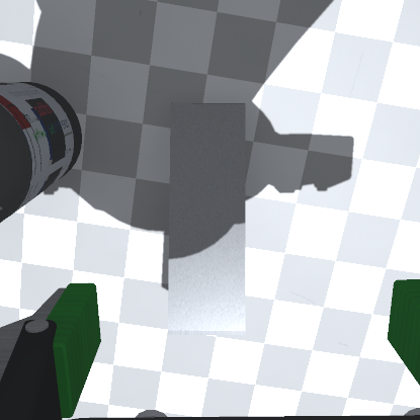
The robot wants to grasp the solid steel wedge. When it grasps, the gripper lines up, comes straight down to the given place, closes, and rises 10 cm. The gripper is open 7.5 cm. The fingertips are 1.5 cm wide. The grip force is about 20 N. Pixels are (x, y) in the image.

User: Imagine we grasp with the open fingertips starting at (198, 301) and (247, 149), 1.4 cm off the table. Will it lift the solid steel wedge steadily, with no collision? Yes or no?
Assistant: No
